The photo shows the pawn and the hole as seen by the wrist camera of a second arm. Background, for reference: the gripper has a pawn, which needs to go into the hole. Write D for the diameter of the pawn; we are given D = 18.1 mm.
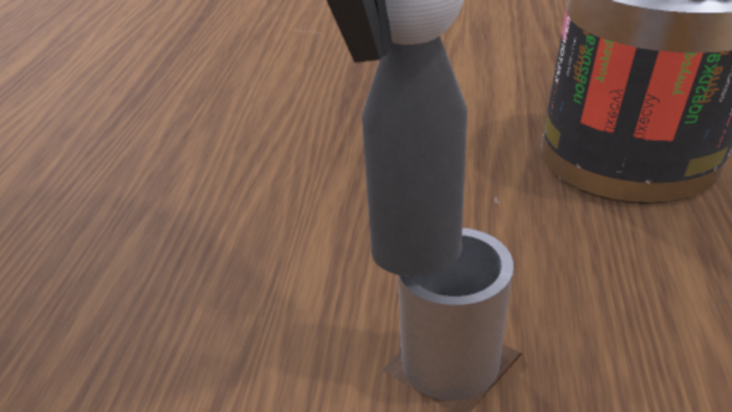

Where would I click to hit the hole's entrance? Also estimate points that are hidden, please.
(454, 264)
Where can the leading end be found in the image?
(415, 251)
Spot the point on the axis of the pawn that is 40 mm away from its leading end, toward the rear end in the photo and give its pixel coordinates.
(413, 44)
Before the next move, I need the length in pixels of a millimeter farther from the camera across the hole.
3.4
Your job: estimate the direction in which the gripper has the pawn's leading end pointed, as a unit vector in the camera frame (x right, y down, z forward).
[0.09, 0.72, 0.69]
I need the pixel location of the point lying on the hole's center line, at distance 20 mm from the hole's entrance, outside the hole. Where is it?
(458, 179)
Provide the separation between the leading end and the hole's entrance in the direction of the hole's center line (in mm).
1.0 mm
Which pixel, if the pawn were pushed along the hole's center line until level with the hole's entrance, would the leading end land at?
(416, 255)
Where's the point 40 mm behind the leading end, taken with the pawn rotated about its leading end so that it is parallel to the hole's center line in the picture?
(412, 55)
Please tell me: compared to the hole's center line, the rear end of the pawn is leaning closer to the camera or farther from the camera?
Farther
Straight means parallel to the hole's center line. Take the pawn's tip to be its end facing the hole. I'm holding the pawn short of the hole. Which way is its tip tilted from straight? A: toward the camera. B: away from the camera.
A
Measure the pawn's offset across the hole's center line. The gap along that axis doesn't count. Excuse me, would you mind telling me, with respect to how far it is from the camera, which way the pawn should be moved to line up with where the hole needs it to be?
Nearer the camera
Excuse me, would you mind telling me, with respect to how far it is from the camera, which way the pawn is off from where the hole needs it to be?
Too far from the camera
